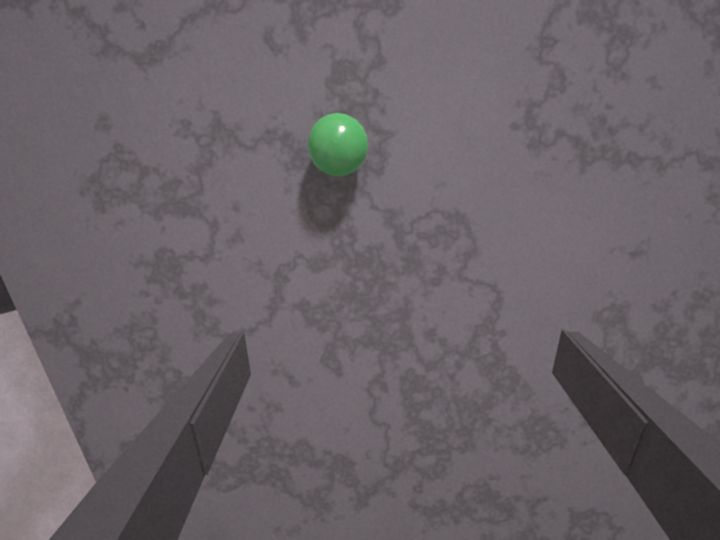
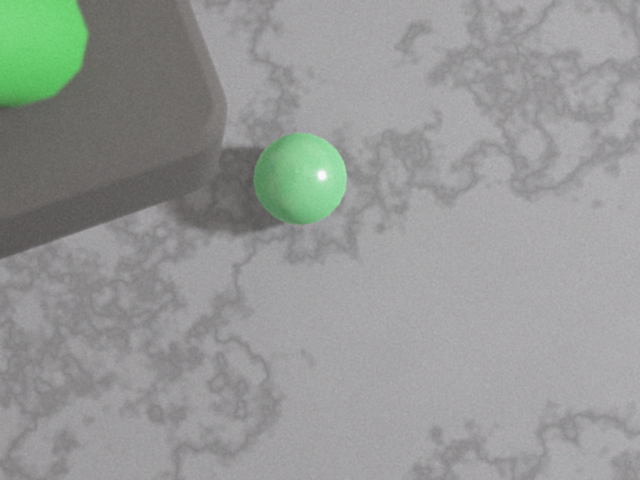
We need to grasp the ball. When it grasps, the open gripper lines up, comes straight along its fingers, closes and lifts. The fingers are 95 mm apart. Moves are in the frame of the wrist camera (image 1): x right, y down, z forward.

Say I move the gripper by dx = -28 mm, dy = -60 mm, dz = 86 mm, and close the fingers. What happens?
The fingers miss it, and close on air.

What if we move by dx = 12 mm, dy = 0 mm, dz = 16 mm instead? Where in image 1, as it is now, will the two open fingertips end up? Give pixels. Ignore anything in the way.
[294, 343] and [566, 341]

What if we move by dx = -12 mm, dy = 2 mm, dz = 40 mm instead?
[248, 336] and [475, 335]

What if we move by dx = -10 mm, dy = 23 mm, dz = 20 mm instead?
[237, 402] and [499, 401]

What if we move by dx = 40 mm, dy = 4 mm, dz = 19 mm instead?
[373, 351] and [639, 349]
